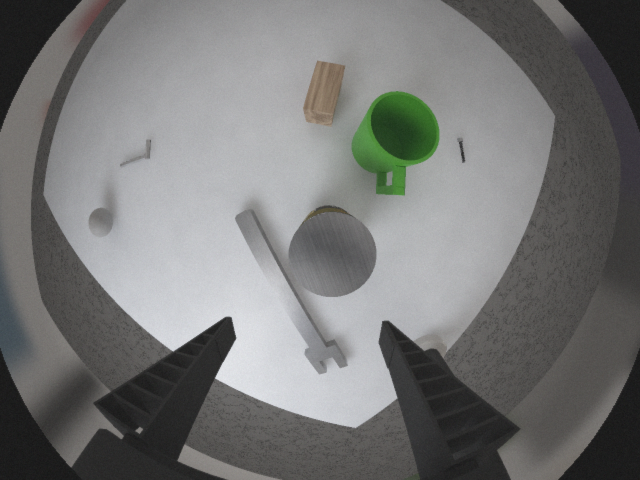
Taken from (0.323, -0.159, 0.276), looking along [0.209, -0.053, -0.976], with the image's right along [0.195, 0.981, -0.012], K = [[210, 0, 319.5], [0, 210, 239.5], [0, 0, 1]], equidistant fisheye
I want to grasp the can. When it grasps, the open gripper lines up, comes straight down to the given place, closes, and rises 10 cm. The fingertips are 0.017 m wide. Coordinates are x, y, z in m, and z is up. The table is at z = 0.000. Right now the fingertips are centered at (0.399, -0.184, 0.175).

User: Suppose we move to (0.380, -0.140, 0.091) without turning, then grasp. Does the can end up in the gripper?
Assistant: No.

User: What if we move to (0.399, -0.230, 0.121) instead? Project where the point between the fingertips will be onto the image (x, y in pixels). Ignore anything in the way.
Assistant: (258, 301)

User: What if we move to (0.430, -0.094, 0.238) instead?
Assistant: (489, 405)

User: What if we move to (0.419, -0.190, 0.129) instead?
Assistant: (307, 319)

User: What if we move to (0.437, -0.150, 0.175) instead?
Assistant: (366, 366)
